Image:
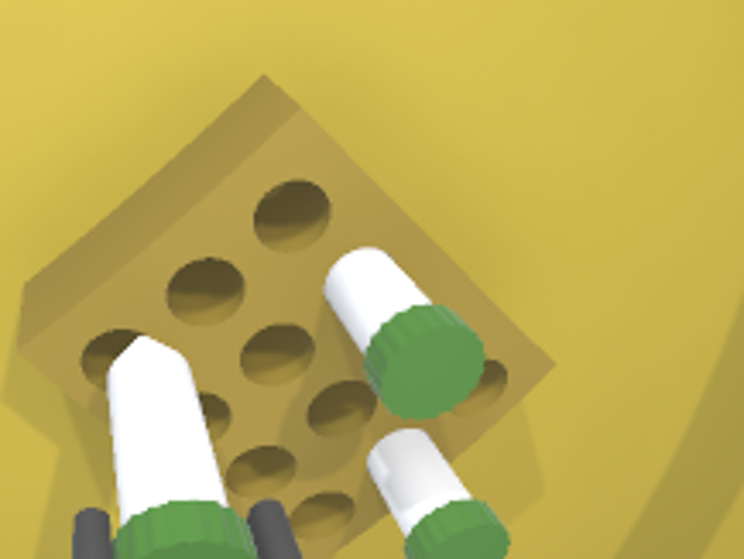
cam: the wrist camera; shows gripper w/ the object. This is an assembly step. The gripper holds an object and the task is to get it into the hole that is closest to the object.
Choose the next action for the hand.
Shift the object 6 mm to the left and 5 mm away from the viewer. Then slide it straight in.
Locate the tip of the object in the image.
x=142, y=344
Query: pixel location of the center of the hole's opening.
x=120, y=361
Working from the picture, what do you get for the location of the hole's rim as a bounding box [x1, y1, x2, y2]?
[81, 329, 159, 392]
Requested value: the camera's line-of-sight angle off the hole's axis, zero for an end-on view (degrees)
31
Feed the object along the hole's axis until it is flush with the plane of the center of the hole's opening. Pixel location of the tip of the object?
x=142, y=340
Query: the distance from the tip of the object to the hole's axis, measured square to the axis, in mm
8
